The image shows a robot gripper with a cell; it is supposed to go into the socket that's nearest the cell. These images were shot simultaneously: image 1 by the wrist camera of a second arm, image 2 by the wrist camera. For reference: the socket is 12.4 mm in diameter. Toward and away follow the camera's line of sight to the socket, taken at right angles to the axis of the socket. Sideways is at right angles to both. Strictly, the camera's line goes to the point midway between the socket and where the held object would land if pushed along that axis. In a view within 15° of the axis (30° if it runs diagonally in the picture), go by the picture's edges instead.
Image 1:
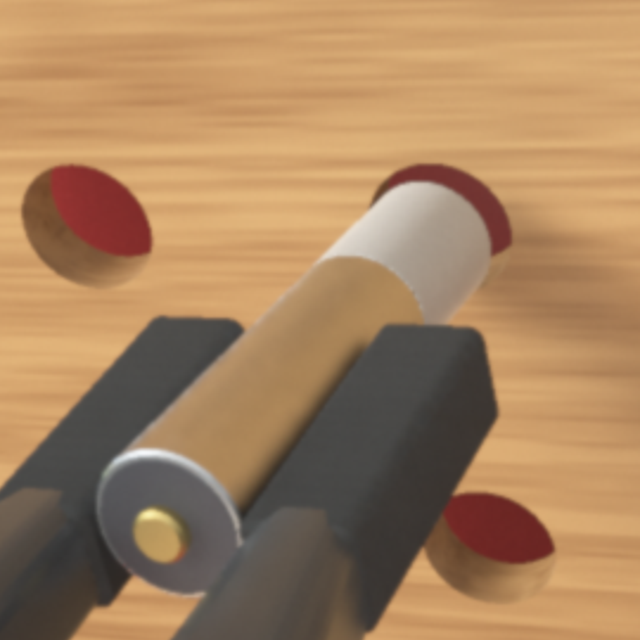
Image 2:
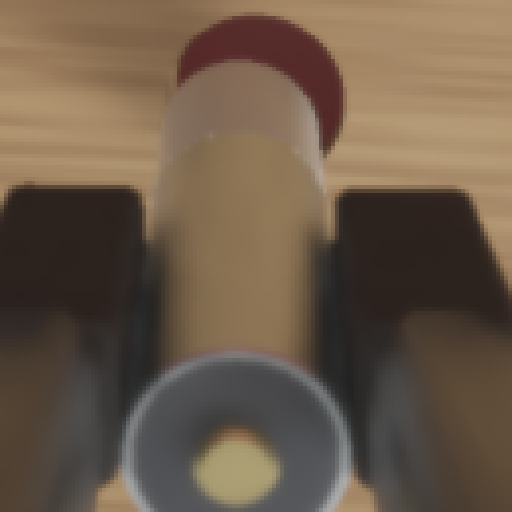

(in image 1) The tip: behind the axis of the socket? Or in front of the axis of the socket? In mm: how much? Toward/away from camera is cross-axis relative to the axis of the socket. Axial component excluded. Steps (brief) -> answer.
Image 1: tip at (431, 240), socket at (439, 230)
Image 2: tip at (239, 134), socket at (255, 102)
Let g be the gap along the axis, d the offset away from image 1's camera, and s the offset to the right in image 1
s ≈ -0.1 mm
In image 1 it looks 1.1 mm out along the axis: 0.54 g + 0.84 d = 1.1
In image 2 it looks 2.4 mm out along the axis: 0.24 g - 0.92 d - 0.3 s = 2.4
Solving: g = 4.3 mm, d = -1.5 mm
Answer: In front, 1.5 mm
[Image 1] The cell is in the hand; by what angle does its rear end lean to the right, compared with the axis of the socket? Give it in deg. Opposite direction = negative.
-7
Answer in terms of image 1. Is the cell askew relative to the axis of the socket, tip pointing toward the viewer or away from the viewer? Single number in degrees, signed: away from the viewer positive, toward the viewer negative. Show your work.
If it were straight, the cell would be seen about 33° from end-on
It's seen about 33° from end-on
Its rear end leans 33 - 33 = 0°
Answer: 0
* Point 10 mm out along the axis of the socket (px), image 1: (404, 290)
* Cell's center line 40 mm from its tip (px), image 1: (198, 495)
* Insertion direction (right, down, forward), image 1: [0.26, -0.45, 0.86]
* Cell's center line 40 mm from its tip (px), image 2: (236, 415)
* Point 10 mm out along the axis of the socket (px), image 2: (243, 138)
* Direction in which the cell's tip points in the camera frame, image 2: [-0.01, -0.26, 0.96]
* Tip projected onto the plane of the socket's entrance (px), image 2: (244, 119)
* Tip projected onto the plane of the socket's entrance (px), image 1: (445, 216)
